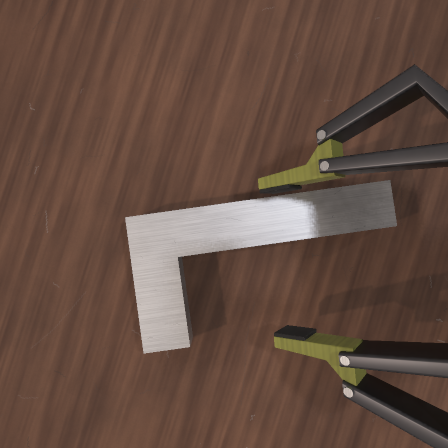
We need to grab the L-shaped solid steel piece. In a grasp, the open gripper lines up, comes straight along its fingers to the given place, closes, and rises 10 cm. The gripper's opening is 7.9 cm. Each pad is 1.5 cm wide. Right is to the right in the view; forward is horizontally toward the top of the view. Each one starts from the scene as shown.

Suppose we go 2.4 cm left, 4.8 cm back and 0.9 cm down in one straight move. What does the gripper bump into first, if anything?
The L-shaped solid steel piece

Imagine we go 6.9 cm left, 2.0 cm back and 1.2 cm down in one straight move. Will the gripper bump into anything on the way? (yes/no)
yes

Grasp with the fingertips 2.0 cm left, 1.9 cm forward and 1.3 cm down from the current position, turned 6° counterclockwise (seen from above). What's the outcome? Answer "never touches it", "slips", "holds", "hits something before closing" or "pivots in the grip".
holds
